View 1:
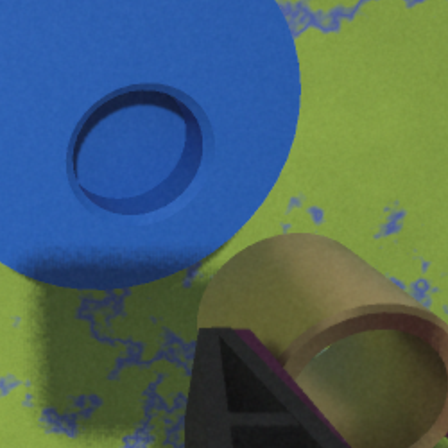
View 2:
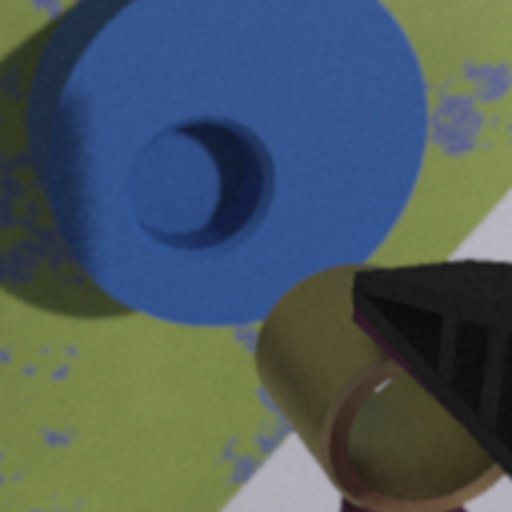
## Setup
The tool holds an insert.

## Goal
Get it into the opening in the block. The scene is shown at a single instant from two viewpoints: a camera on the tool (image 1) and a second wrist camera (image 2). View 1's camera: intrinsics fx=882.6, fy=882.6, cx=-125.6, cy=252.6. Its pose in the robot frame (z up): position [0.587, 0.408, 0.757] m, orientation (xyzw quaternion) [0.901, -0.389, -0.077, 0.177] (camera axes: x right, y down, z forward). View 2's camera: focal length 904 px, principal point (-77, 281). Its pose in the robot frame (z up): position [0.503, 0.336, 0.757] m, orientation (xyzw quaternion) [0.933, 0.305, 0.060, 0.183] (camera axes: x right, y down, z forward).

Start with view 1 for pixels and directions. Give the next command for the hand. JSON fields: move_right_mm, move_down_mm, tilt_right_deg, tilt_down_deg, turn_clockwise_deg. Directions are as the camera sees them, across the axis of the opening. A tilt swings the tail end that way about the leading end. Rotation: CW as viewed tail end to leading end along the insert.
{"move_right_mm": 0.3, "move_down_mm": -1.2, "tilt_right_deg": 0, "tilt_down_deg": 0, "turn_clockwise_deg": 0}
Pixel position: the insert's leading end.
(283, 312)
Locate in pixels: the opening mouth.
(140, 156)
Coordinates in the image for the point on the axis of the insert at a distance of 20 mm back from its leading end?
(351, 383)
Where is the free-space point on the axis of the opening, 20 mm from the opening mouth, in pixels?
(166, 183)
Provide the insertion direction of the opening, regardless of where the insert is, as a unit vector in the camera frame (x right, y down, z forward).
[0.00, -0.38, 0.92]
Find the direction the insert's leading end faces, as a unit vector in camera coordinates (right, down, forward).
[0.00, -0.38, 0.92]
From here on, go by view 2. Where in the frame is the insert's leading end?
(343, 345)
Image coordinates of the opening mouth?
(199, 190)
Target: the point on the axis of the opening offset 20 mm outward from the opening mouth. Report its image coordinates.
(226, 219)
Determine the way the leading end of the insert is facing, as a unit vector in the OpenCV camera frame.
[0.00, -0.38, 0.93]
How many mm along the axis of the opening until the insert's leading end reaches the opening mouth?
78.1 mm
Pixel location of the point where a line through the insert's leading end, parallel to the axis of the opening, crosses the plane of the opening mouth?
(193, 190)
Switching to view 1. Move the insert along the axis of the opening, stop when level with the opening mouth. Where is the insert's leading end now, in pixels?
(138, 162)
